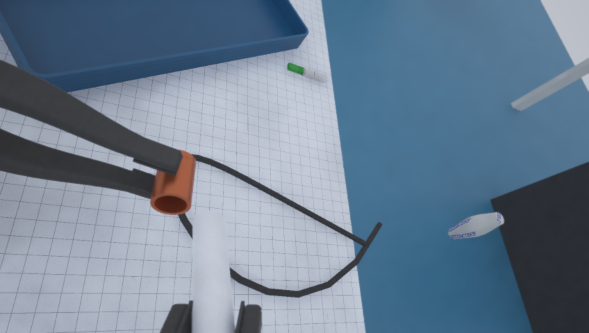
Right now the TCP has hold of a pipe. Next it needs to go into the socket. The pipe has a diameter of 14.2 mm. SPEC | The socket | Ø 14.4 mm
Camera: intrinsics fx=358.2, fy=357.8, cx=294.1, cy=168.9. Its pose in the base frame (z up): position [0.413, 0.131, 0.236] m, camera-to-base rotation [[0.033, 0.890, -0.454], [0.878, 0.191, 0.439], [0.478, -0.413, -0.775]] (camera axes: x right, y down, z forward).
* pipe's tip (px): x=209, y=222
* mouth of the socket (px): x=170, y=204
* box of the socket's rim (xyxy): [154, 195, 187, 213]
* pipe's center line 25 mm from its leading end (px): x=211, y=266
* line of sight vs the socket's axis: 57°
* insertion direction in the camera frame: [-0.08, -0.78, 0.62]
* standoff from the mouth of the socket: 9.1 mm
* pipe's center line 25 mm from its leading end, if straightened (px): x=204, y=275
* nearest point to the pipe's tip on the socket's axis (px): x=168, y=221
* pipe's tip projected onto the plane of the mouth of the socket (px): x=210, y=205
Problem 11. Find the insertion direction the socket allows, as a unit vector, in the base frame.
[-0.98, 0.05, -0.20]
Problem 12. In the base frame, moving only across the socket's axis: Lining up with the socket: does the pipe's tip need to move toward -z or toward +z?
-z
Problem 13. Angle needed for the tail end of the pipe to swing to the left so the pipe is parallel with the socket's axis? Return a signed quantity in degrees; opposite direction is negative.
+4
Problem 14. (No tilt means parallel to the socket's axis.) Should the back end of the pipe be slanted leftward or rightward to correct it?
It should be slanted leftward.
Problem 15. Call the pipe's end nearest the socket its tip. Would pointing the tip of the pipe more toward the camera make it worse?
No
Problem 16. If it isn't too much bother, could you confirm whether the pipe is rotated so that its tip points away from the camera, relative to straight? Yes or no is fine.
Yes
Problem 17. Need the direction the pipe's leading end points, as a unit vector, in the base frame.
[-0.89, 0.04, -0.46]
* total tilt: 16°
